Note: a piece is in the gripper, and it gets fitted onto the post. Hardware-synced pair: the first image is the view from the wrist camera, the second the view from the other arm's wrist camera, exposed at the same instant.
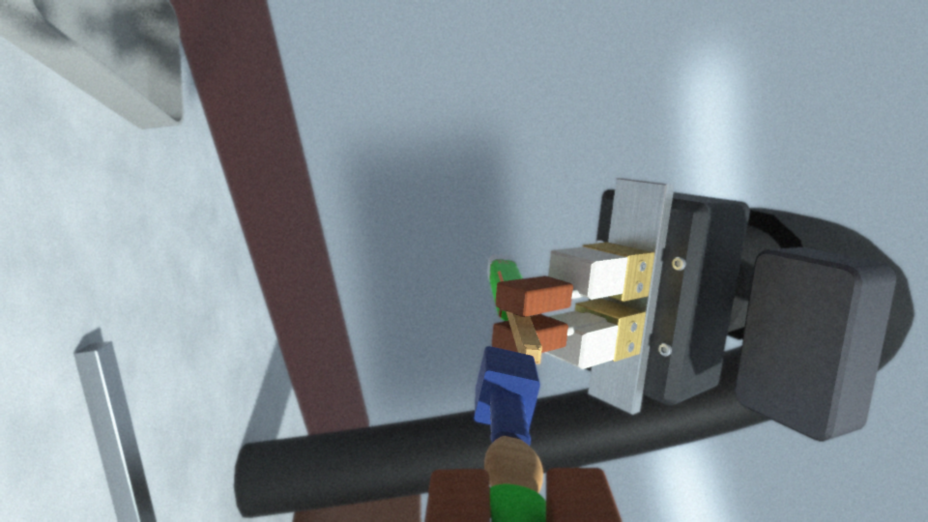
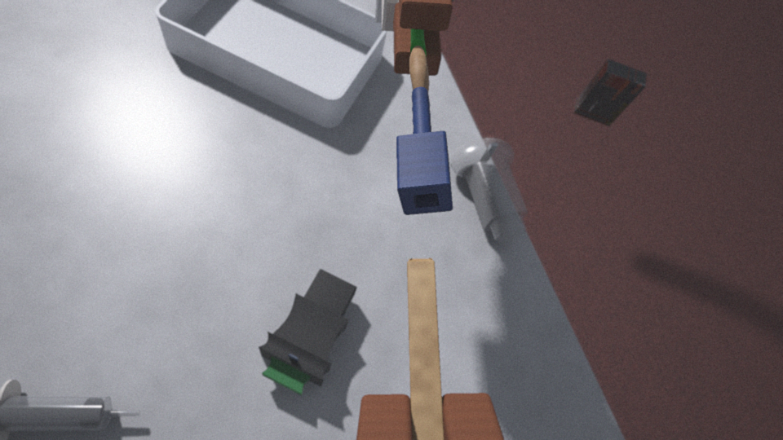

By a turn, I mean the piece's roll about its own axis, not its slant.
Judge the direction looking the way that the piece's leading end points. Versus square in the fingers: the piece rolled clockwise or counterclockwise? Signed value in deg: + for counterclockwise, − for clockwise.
-14

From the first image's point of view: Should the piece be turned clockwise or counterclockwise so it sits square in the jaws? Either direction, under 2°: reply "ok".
counterclockwise

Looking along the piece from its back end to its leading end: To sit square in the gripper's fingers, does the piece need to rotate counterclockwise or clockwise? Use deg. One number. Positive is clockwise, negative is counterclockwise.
-14

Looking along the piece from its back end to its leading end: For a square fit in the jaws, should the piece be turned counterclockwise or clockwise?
counterclockwise
